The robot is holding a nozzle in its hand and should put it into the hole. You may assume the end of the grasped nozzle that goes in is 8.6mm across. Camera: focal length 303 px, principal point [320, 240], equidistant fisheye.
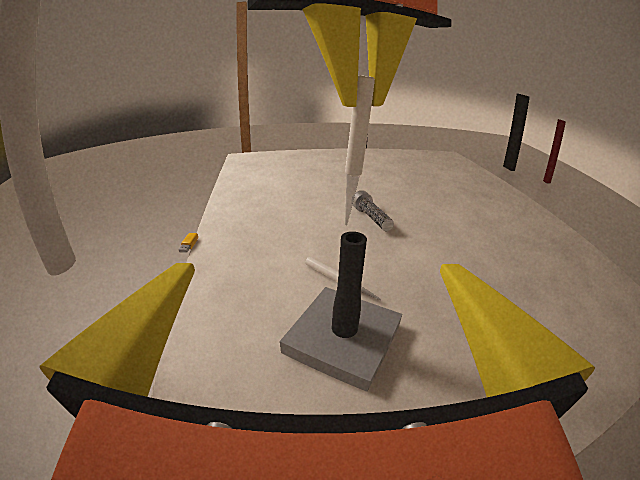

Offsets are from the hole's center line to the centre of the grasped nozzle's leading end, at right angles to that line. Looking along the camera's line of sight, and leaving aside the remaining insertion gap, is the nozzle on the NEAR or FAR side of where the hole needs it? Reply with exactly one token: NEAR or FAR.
FAR
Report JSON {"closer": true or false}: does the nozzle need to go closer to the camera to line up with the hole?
{"closer": true}
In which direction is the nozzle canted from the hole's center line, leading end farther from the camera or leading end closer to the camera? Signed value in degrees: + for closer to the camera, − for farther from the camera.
-1
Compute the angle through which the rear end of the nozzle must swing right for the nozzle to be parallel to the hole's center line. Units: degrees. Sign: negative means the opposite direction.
-4
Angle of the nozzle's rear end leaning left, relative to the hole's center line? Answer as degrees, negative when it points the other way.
-4
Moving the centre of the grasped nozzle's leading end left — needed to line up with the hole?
no
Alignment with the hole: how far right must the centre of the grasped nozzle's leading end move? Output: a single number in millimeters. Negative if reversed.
6.0
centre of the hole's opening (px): [353, 238]
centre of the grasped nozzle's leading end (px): [346, 224]
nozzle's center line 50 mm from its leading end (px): [355, 155]
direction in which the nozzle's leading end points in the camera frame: [-0.08, 0.83, 0.55]
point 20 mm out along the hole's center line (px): [356, 211]
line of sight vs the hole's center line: 59 degrees
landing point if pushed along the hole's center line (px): [345, 230]
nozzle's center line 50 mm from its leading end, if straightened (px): [350, 155]
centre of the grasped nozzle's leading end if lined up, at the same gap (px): [354, 232]
